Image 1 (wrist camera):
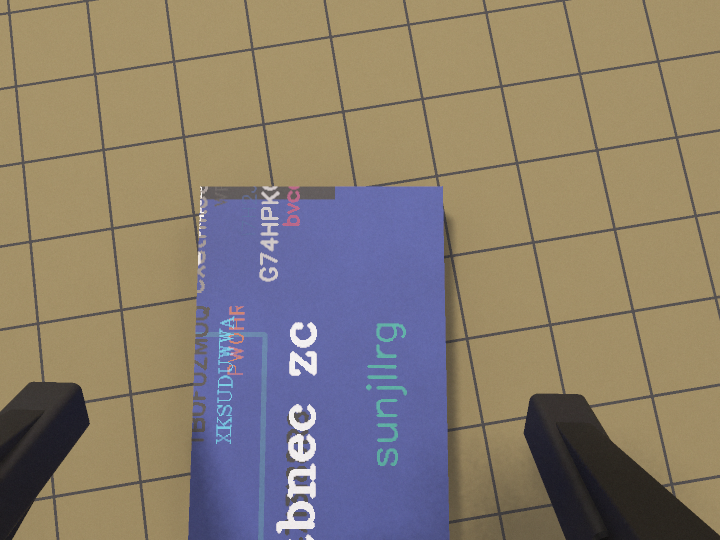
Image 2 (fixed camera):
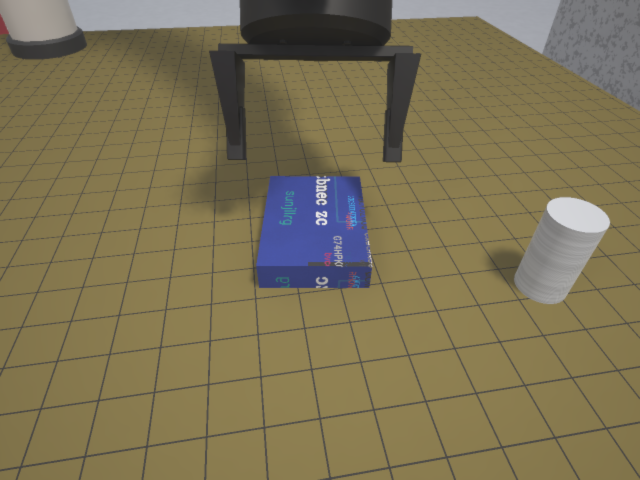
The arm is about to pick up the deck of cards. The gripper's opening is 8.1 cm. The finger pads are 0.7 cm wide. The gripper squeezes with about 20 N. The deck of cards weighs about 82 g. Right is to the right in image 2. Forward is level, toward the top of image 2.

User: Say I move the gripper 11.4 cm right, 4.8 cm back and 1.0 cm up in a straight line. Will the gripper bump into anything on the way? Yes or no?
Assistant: No
